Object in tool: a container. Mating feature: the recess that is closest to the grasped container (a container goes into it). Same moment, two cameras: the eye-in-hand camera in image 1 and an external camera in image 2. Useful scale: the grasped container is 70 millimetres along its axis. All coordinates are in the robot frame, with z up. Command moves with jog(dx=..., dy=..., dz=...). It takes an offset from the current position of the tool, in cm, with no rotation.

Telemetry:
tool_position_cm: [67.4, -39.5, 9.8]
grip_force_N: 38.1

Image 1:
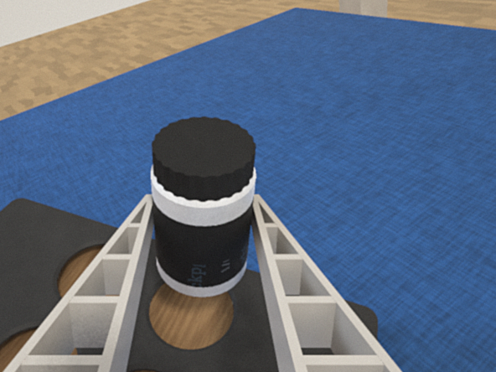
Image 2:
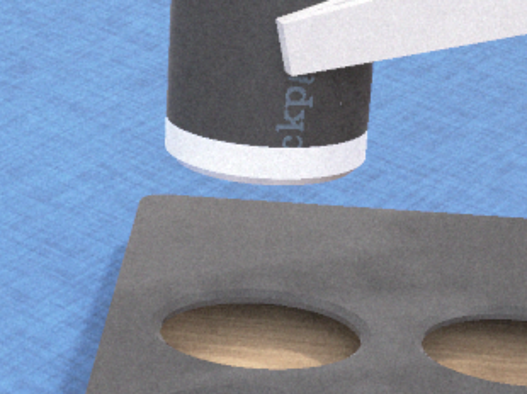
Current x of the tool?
67.4

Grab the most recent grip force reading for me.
38.1 N

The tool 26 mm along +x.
jog(dx=2.6, dy=0.0, dz=0.0)
